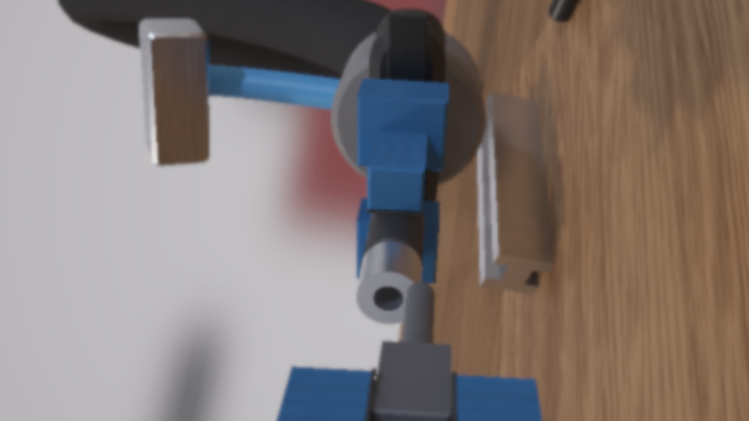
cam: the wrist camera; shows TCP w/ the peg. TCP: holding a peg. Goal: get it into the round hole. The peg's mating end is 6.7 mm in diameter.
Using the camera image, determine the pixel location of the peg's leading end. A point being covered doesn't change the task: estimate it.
(420, 292)
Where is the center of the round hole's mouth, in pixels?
(388, 298)
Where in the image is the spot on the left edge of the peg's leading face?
(410, 291)
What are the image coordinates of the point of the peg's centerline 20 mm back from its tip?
(417, 340)
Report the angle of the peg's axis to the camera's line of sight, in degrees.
29.9
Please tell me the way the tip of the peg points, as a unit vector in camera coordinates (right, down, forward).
[0.02, -0.37, 0.93]
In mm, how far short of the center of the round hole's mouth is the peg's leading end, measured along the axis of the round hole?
11 mm
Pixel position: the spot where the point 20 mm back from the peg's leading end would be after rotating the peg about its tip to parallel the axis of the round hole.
(417, 348)
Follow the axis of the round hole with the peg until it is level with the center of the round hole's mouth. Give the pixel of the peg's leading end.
(421, 267)
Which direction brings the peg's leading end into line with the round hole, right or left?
Left
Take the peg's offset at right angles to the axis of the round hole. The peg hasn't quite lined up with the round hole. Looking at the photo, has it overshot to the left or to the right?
It has overshot to the right.
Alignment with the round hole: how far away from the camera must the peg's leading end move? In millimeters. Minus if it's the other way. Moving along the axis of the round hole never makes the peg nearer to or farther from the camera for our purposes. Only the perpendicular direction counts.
+10
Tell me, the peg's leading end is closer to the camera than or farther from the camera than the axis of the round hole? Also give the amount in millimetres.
10 mm closer
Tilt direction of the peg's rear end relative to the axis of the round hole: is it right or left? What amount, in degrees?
0.9 degrees left
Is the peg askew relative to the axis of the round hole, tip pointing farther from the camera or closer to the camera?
Farther
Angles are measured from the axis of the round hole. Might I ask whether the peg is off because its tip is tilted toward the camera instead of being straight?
No
